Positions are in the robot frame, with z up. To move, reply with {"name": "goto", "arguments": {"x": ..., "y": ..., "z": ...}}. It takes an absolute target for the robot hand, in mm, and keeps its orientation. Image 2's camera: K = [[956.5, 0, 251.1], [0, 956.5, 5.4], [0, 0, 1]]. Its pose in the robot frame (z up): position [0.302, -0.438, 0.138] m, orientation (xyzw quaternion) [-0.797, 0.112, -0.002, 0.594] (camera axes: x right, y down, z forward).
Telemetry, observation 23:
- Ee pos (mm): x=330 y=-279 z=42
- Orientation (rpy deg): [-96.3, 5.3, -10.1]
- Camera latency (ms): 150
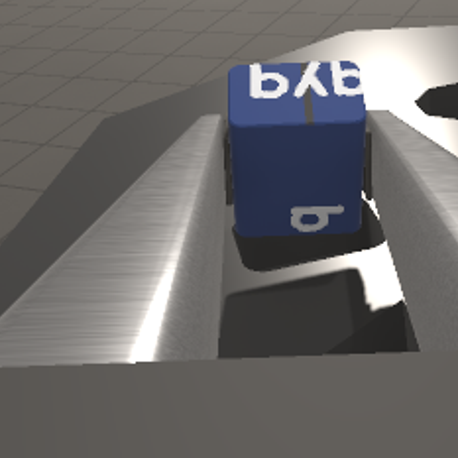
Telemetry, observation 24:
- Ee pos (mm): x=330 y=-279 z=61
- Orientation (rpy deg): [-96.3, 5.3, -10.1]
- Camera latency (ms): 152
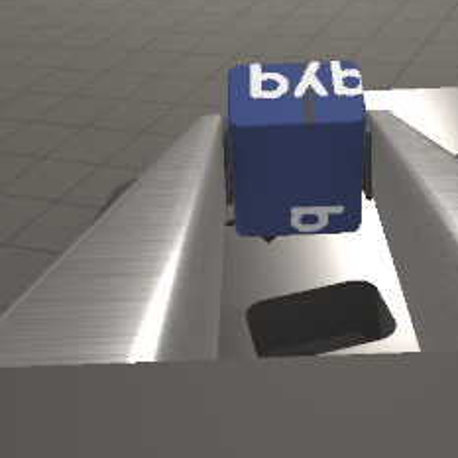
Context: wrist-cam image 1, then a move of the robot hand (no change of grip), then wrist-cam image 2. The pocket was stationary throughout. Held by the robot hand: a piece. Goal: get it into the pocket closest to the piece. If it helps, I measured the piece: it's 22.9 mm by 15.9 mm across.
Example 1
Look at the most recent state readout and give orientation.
[-96.3, 5.3, -10.1]
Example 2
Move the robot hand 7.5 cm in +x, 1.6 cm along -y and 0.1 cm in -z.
{"name": "goto", "arguments": {"x": 405, "y": -295, "z": 60}}
